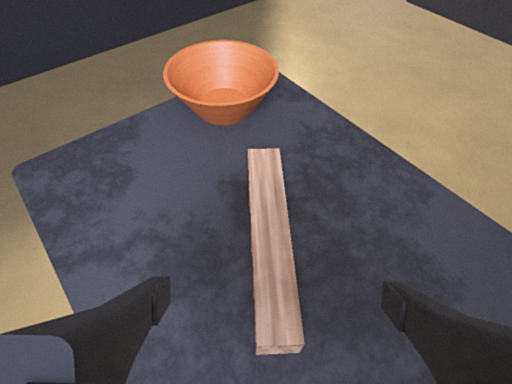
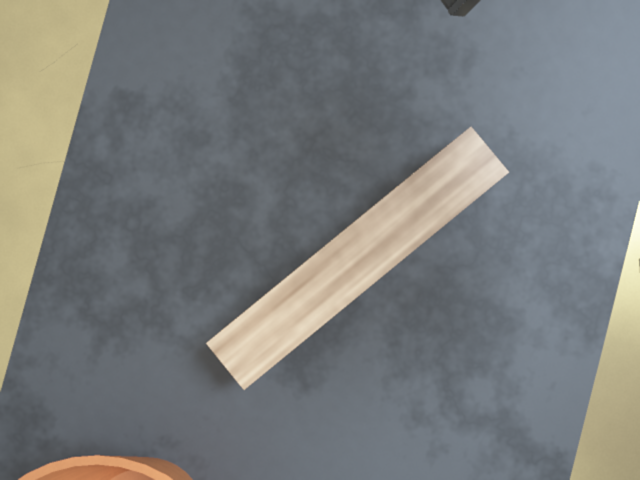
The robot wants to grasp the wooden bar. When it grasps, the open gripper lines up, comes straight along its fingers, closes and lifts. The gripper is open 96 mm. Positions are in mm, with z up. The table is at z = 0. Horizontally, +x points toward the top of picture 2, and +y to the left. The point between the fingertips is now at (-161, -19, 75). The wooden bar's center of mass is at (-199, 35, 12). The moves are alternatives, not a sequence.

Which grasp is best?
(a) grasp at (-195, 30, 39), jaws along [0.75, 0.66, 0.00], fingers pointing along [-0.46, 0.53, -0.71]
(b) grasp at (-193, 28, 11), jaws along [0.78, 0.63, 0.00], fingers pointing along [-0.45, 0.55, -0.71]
(b)
